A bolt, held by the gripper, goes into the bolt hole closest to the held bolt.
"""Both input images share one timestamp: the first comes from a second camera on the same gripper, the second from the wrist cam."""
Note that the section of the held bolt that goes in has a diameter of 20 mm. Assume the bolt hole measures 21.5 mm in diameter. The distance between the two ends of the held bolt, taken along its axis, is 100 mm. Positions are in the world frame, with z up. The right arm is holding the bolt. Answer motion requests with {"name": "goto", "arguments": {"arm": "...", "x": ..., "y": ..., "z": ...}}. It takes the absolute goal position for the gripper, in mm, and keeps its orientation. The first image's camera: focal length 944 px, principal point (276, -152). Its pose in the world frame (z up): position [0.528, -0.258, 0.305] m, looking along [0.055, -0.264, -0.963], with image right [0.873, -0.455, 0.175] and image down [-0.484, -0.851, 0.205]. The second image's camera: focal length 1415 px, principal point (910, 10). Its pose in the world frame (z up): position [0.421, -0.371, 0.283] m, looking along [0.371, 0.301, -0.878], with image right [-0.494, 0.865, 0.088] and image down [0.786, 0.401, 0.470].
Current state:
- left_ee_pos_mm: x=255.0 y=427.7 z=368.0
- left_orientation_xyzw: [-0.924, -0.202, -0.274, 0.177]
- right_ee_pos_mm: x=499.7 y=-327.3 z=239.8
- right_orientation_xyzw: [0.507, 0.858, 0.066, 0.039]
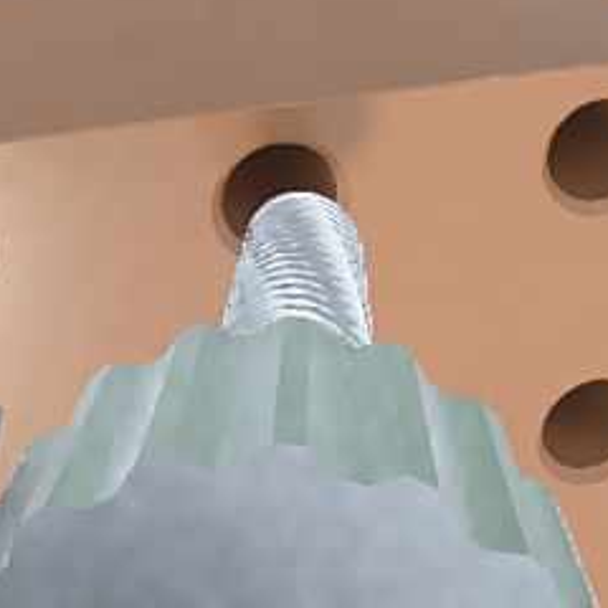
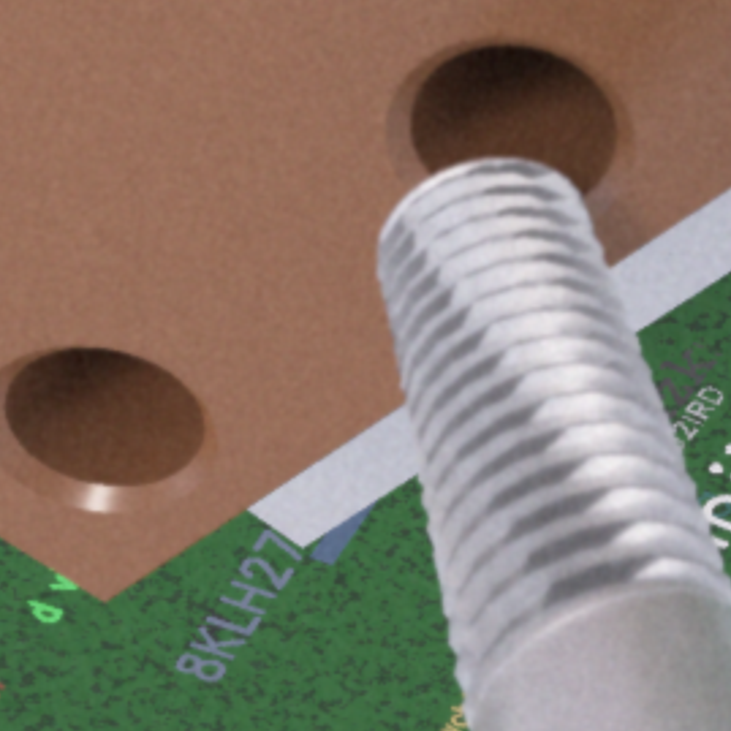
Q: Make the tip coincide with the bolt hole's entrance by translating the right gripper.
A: {"name": "goto", "arguments": {"arm": "right", "x": 498.7, "y": -327.3, "z": 225.2}}

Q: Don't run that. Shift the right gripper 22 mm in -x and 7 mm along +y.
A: {"name": "goto", "arguments": {"arm": "right", "x": 477.7, "y": -320.3, "z": 239.8}}
